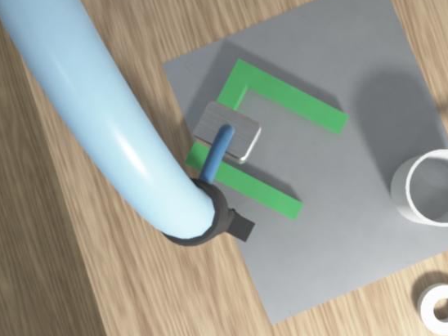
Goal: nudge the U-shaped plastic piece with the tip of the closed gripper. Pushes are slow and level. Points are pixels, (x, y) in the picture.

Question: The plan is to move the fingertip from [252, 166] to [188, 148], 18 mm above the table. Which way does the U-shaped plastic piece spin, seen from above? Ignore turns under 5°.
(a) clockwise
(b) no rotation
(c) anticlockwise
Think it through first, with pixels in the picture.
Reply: In the picture, it goes mostly left.
The center of mass is at [255, 134].
The push's line passes below the center of mass.
Pushing left, below the center of mass, turns it clockwise.
Answer: a
